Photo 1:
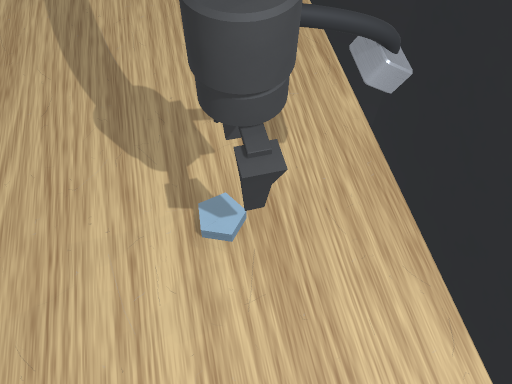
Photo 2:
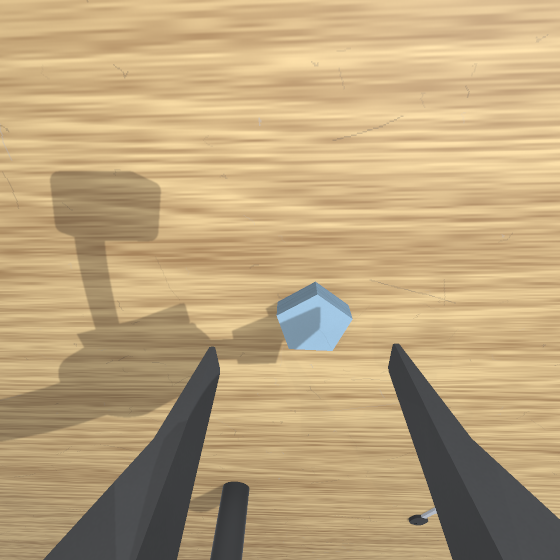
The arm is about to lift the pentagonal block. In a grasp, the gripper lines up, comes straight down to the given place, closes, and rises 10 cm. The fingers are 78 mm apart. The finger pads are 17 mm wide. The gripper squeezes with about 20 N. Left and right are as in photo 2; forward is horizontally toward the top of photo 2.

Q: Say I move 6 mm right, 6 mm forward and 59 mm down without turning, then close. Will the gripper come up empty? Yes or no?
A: Yes

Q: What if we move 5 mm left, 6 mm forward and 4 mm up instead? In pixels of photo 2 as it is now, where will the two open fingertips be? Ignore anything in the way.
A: (203, 356) and (385, 353)

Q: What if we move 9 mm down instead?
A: (221, 344) and (384, 342)
